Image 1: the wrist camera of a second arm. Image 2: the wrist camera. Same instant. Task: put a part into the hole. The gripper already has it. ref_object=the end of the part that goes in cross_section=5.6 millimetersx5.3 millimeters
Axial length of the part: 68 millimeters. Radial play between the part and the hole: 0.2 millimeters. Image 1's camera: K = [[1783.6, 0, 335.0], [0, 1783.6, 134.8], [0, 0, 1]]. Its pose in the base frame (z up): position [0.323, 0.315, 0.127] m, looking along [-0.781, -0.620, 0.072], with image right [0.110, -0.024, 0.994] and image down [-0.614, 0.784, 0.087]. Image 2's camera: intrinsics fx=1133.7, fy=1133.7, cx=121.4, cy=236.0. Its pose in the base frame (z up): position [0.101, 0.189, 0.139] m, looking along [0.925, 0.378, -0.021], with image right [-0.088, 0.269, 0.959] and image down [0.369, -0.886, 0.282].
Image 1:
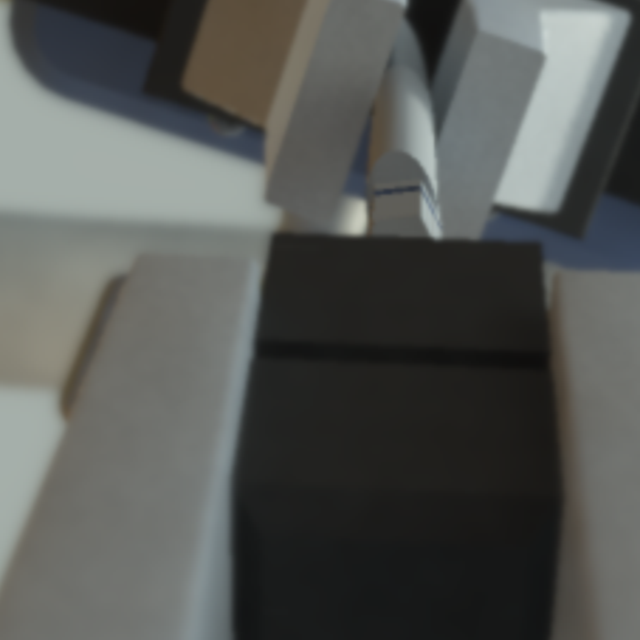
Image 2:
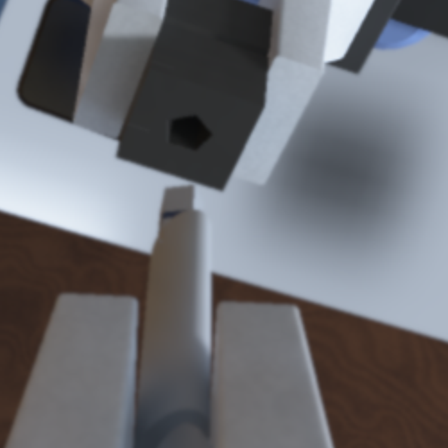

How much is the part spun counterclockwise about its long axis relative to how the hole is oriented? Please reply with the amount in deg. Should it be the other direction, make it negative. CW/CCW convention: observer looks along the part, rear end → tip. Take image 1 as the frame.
-9.2

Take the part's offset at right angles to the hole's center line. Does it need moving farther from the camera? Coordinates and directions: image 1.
No.

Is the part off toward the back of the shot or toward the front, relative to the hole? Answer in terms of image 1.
Toward the back

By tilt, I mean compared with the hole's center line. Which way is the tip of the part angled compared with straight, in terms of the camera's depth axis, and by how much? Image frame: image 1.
Toward the camera, 15.4°

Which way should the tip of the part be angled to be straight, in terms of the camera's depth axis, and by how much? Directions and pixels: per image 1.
Away from the camera, 15.4°
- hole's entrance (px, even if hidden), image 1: [401, 350]
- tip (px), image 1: [401, 249]
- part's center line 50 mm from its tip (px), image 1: [403, 102]
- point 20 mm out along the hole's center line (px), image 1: [408, 182]
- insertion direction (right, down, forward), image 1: [-0.05, 0.47, -0.88]
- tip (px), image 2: [182, 203]
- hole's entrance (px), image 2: [187, 132]
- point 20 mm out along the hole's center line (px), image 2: [171, 237]
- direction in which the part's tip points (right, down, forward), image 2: [0.07, -0.49, 0.87]
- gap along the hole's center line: 18 mm
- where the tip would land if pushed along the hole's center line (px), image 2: [196, 107]
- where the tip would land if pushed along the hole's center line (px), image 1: [394, 410]

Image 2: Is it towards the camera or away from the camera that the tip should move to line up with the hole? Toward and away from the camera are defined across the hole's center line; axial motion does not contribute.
away
